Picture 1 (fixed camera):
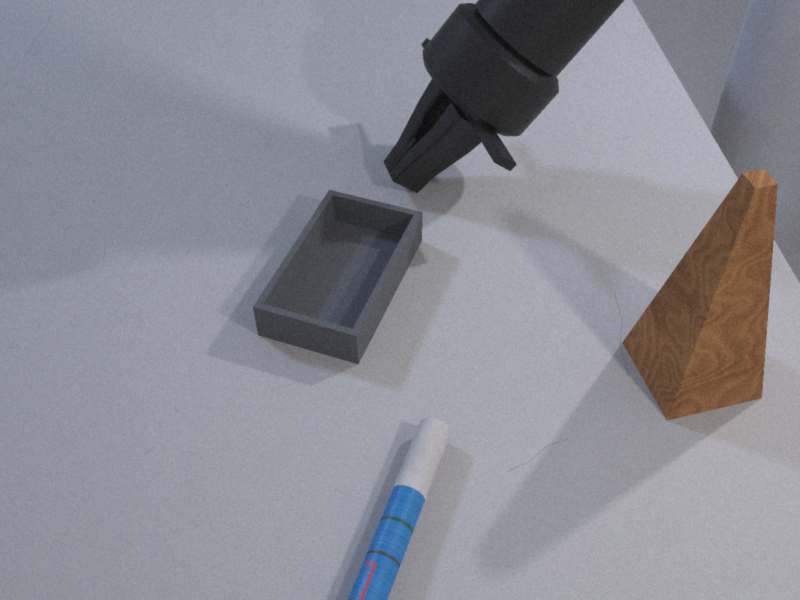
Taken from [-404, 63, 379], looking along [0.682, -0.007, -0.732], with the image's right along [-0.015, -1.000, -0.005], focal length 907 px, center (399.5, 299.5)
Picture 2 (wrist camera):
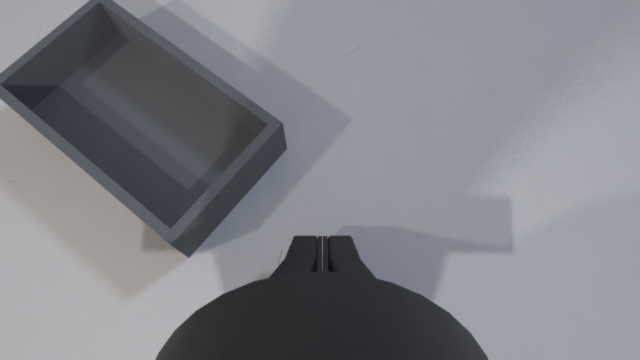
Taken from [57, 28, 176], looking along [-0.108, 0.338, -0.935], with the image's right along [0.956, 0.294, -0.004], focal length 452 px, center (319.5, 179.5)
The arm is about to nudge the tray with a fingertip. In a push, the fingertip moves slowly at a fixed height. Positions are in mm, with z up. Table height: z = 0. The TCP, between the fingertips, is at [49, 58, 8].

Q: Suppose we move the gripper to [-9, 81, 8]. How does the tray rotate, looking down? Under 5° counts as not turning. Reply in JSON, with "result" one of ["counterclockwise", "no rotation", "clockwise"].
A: {"result": "no rotation"}

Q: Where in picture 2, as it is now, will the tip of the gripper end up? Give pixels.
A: [202, 165]

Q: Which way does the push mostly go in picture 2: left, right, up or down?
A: left

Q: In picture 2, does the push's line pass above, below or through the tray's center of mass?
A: Through it
